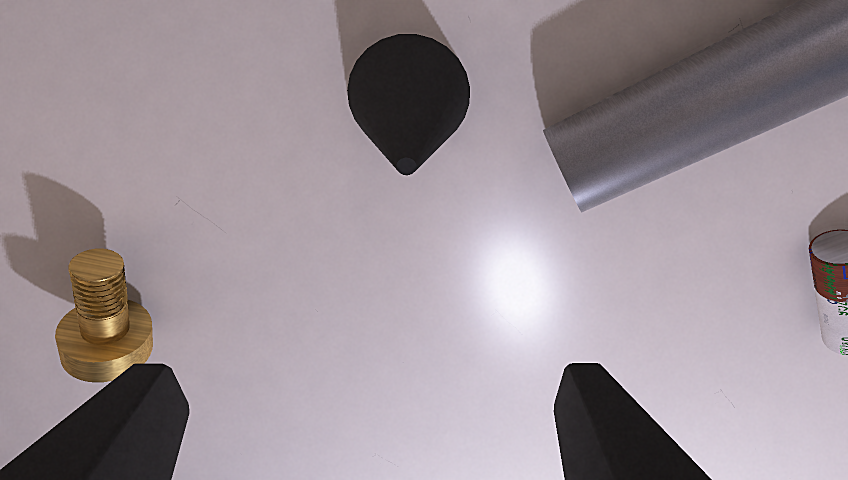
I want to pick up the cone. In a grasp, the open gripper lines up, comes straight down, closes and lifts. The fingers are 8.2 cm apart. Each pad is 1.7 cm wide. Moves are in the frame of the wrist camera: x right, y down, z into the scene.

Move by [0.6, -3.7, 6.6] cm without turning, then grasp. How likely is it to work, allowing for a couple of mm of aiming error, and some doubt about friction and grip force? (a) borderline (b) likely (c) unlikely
c
